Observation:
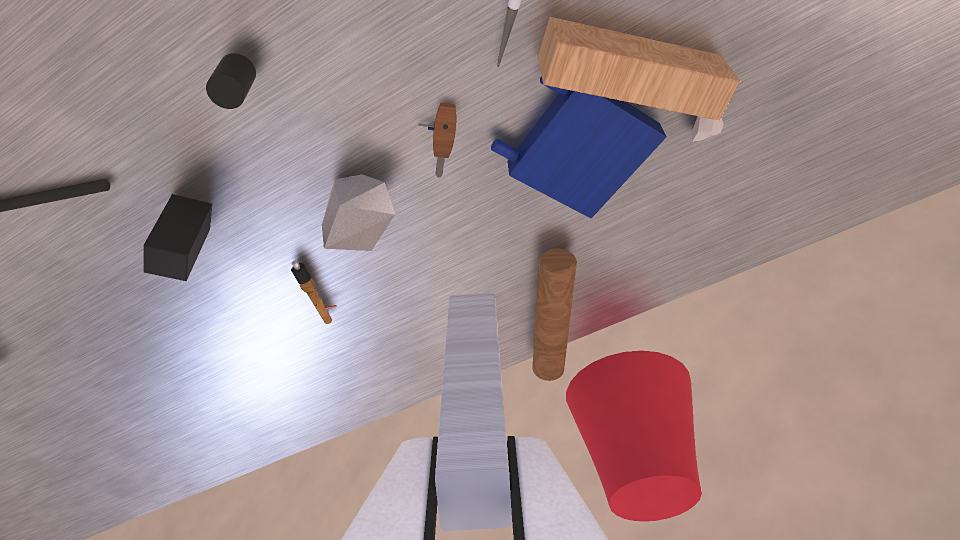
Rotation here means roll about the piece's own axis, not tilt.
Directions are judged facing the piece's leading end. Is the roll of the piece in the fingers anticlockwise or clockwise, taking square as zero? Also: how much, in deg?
4° clockwise
